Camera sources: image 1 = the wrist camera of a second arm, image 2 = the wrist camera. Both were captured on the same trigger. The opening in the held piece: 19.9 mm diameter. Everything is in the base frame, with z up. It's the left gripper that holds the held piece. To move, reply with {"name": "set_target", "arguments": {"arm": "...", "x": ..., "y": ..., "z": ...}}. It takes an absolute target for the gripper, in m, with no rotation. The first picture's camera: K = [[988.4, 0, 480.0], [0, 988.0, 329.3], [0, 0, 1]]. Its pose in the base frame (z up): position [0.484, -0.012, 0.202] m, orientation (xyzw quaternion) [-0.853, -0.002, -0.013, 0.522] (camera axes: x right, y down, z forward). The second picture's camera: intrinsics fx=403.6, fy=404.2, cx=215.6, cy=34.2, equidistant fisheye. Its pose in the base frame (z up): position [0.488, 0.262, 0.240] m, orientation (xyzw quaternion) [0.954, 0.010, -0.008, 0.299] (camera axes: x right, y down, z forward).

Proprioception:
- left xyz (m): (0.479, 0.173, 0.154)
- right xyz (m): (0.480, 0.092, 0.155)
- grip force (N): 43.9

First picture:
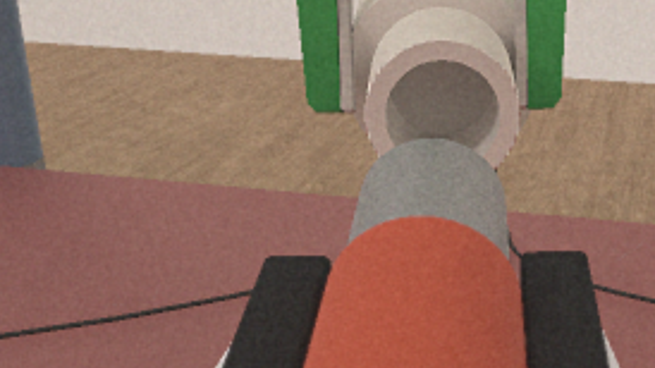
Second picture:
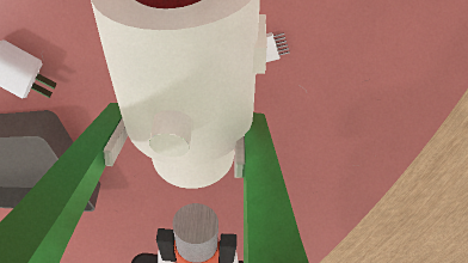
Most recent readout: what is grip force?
43.9 N

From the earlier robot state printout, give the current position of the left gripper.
(0.479, 0.173, 0.154)
